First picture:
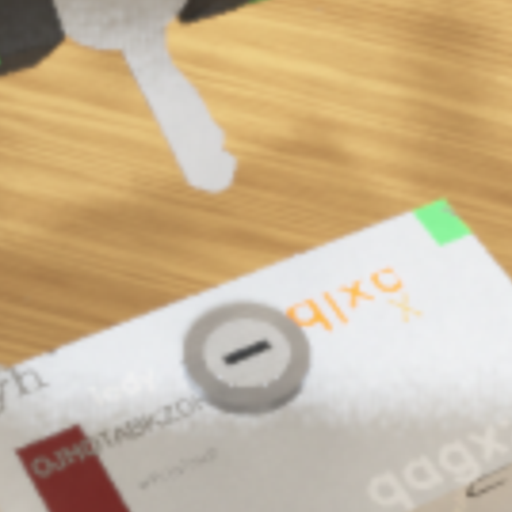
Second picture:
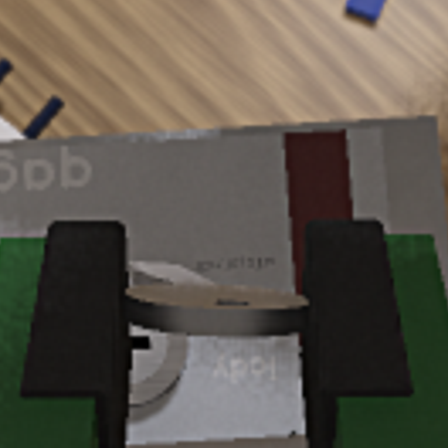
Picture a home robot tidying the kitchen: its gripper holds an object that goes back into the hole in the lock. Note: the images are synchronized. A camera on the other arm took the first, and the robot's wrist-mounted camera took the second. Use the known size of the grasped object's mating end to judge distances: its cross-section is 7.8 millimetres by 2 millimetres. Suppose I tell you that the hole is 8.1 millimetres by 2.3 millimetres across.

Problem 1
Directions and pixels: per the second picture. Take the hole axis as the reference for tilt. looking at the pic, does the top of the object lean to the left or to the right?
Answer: right
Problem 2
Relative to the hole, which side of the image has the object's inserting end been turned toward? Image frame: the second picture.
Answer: Left
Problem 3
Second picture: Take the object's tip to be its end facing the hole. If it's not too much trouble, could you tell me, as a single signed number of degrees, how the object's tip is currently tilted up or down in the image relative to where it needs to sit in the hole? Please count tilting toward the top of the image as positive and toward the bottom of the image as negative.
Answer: +22°
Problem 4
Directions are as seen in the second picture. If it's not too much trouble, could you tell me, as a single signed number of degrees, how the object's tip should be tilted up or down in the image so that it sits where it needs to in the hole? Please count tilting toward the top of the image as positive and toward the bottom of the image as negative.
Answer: -22°
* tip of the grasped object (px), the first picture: [221, 185]
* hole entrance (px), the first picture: [247, 352]
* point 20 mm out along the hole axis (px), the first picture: [250, 272]
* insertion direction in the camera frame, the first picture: [-0.07, 0.65, 0.76]
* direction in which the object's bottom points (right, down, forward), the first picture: [0.35, 0.76, 0.55]
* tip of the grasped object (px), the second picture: [146, 269]
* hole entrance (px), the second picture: [125, 343]
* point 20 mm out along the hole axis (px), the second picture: [117, 313]
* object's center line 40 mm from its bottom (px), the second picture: [226, 314]
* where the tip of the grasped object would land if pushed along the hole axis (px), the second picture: [158, 339]
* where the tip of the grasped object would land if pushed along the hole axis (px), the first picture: [217, 366]
